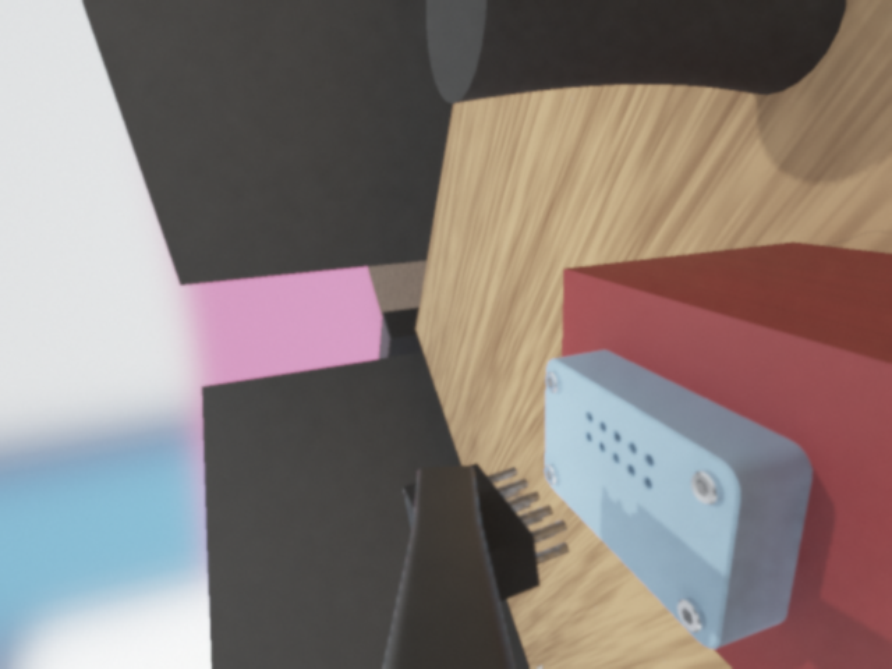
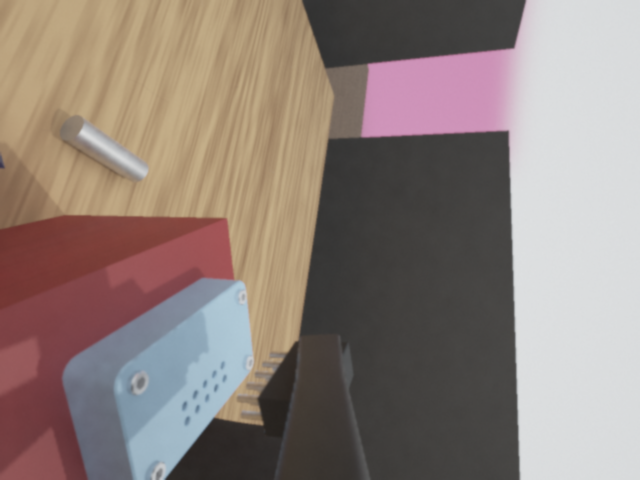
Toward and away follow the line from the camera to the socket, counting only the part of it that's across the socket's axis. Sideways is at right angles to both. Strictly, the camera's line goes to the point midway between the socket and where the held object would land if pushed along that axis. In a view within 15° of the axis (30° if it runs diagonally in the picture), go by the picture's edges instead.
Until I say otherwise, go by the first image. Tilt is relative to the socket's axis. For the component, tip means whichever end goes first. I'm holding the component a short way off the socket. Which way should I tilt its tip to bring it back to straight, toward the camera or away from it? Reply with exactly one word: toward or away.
away

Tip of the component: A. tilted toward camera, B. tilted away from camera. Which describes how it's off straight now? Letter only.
A

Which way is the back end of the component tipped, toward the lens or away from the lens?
Away from the lens

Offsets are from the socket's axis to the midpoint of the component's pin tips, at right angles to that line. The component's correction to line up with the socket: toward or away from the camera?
Toward

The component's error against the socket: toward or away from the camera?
Away

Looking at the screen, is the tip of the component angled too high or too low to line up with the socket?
Too high

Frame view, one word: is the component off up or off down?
down

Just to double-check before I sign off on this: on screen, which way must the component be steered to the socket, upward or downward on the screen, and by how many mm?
Upward, 7 mm

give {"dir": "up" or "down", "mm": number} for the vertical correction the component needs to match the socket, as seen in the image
{"dir": "up", "mm": 7}
